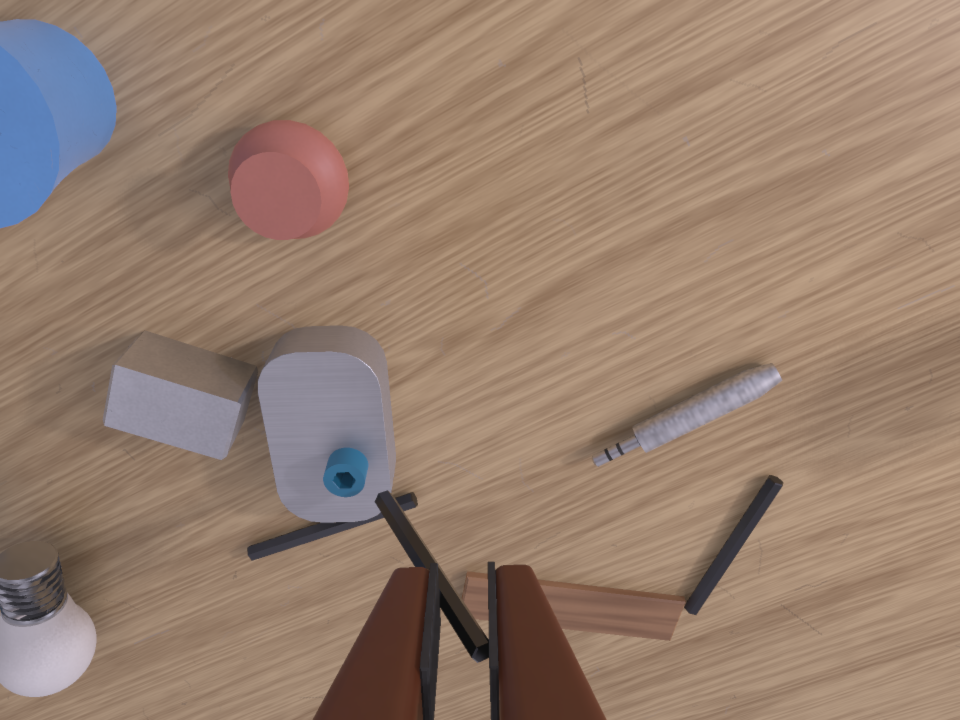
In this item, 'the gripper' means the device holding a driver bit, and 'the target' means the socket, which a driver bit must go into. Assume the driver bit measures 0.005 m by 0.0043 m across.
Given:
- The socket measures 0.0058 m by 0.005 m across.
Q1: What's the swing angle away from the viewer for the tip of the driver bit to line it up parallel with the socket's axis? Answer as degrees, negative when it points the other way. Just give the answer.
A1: -7

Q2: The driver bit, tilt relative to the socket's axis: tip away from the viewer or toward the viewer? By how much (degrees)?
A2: Away, 7°

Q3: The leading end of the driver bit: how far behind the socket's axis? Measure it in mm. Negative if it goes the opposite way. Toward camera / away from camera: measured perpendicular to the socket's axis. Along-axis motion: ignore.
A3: 0.3

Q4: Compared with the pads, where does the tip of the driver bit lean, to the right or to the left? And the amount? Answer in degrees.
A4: Left, 27°

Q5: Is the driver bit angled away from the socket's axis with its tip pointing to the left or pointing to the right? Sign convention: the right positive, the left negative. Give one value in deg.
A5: -26

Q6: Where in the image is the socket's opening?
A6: [344, 480]

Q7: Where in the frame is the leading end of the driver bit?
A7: [383, 497]

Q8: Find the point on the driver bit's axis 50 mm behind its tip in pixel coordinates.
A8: [474, 640]

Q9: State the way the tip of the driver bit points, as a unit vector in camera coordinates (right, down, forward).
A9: [-0.46, -0.41, 0.79]

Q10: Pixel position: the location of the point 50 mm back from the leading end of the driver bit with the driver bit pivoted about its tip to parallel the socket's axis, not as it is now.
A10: [355, 665]

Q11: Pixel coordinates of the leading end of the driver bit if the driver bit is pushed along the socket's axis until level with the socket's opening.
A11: [384, 489]
